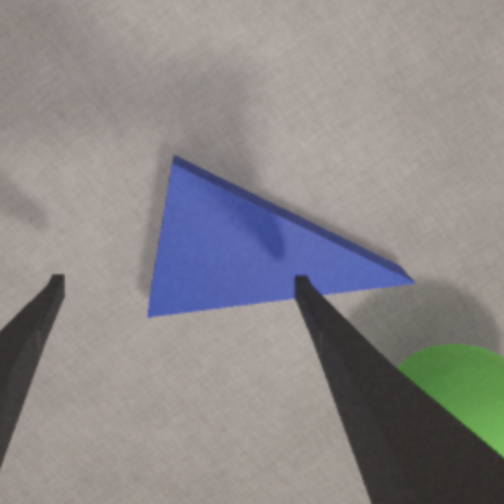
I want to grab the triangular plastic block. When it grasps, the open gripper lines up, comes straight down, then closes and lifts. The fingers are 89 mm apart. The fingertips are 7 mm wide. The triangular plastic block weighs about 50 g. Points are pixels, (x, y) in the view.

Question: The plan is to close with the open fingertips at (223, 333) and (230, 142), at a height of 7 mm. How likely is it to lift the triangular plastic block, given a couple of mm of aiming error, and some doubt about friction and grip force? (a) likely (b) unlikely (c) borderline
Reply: a
